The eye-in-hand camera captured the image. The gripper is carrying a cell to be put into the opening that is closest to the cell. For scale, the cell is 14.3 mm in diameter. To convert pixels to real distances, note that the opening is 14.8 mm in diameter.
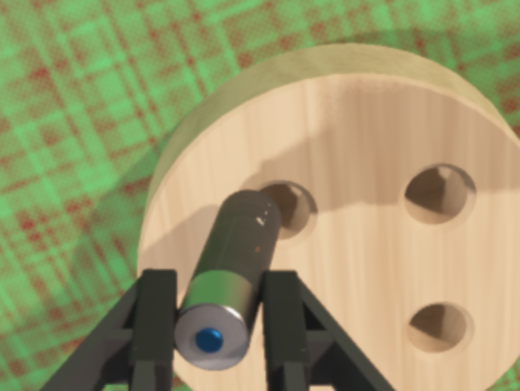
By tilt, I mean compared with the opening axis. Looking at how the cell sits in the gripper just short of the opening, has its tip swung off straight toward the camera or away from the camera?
Its tip has swung 2° away from the camera.
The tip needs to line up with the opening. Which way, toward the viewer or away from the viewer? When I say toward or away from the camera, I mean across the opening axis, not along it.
Away
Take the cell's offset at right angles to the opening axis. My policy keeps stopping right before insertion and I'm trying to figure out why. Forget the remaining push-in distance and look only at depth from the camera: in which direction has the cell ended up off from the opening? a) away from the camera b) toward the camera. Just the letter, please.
b
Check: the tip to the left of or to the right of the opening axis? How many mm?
Left, 6.6 mm
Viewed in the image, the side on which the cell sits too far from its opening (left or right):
Left
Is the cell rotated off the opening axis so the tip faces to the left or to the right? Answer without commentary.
Right
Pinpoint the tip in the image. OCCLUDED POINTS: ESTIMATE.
(250, 218)
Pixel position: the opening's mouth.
(279, 215)
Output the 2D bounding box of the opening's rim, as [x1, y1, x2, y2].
[247, 186, 310, 243]
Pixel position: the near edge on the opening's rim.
(276, 186)
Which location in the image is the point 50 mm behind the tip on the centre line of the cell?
(210, 338)
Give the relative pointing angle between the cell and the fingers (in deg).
10°
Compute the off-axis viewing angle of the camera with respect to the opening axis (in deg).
26°
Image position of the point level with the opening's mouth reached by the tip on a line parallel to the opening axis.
(249, 202)
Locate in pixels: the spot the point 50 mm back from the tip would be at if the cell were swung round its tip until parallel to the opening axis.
(256, 343)
